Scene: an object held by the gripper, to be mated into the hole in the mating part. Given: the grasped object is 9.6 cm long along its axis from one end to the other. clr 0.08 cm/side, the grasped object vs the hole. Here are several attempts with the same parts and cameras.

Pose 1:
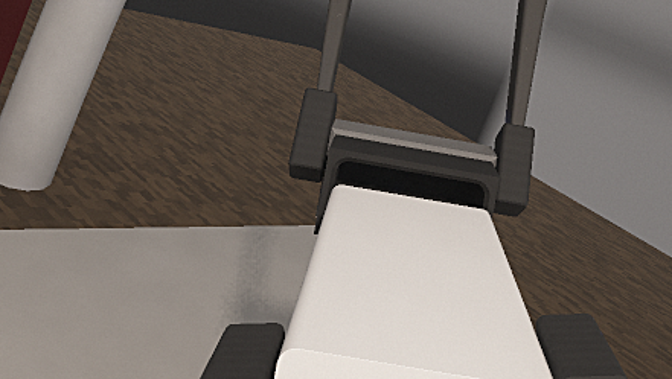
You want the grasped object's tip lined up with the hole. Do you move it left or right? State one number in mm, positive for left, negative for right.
0

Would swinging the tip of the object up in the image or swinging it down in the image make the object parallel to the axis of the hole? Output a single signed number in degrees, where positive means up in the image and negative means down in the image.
0

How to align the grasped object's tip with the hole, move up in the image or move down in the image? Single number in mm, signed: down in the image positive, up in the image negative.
0

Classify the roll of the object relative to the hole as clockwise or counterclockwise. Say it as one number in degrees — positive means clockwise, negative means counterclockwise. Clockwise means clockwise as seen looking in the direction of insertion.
0

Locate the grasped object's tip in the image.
[406, 230]

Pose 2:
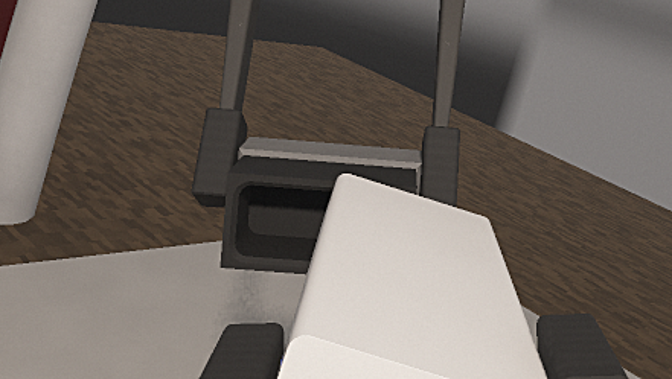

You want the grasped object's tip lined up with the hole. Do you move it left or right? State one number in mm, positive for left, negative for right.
22

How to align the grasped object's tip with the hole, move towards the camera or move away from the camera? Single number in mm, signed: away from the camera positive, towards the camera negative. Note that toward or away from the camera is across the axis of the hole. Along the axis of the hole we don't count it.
5

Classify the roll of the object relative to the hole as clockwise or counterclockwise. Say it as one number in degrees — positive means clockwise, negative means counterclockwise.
13

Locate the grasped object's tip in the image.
[406, 227]

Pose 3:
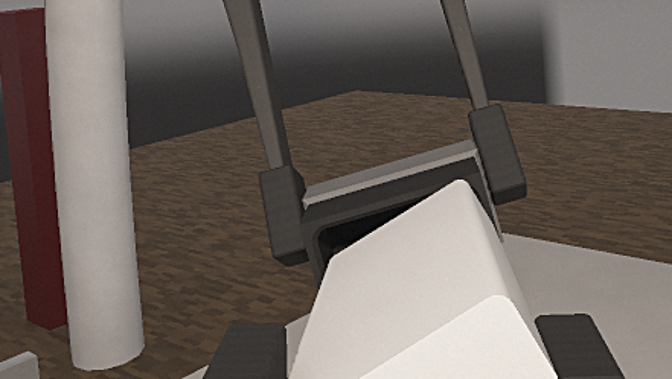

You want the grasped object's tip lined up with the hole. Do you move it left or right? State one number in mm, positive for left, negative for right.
2

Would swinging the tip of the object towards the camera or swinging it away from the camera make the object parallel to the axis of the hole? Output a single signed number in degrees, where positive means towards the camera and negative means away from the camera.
3

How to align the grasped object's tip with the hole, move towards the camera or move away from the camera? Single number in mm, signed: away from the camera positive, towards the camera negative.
1

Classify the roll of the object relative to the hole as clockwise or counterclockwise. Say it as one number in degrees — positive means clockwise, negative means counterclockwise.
-15

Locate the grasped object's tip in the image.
[412, 247]
